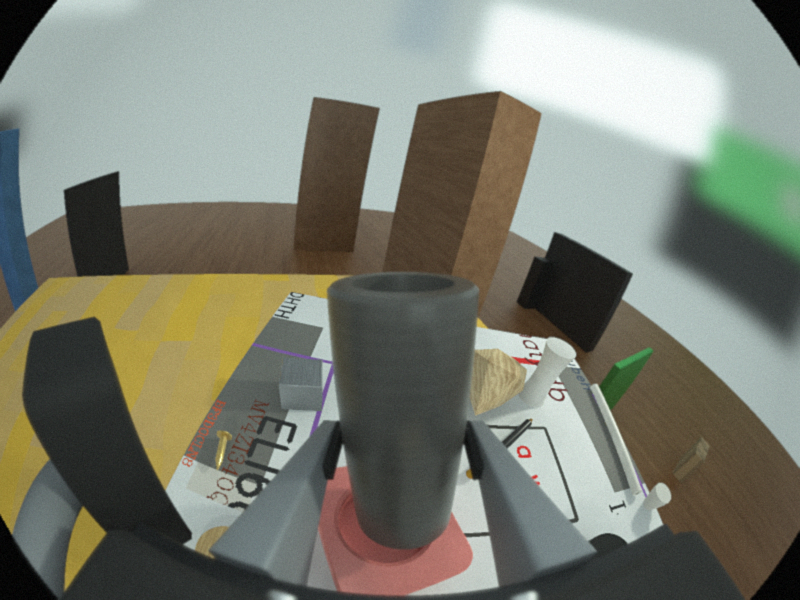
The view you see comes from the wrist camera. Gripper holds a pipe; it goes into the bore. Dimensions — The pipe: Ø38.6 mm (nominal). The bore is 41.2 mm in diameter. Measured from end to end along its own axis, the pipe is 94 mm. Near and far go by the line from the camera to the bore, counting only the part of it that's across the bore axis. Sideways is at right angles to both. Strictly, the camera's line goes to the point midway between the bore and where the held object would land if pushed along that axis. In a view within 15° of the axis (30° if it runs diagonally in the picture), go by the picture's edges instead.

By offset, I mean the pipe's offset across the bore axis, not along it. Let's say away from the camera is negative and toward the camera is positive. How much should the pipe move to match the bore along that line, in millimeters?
+4.0 mm
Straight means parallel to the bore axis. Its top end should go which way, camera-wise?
Toward the camera.
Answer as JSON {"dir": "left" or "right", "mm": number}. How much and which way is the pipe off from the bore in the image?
{"dir": "right", "mm": 4.2}
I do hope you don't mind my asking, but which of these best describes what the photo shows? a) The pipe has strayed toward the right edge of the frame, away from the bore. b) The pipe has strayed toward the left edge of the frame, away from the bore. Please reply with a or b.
a
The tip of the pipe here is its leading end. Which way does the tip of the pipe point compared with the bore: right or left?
Right
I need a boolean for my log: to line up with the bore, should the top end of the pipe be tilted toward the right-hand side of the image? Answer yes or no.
yes
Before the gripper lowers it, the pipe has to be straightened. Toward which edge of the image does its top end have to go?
Right
